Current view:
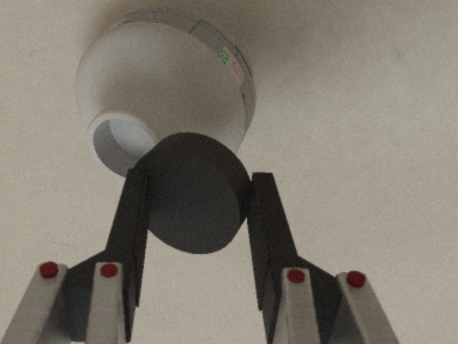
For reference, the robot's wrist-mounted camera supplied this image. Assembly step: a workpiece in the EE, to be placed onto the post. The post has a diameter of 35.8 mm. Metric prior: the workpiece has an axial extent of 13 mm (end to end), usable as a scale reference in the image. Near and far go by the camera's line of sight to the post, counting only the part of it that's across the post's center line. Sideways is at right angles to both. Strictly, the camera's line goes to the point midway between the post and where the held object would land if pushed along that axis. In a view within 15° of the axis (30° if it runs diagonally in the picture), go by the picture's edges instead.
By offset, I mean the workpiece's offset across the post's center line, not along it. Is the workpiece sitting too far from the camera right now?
No

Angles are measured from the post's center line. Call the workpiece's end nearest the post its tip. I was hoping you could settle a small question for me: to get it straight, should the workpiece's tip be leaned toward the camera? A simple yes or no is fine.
Yes

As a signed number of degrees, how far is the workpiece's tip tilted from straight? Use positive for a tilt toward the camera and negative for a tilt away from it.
-2°

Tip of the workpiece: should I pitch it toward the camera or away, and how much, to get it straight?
Toward, 2°

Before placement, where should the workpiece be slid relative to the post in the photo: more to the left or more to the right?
It should be slid more to the left.

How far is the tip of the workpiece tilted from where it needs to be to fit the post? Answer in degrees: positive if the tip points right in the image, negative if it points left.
+8°

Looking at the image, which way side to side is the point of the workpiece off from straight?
Right
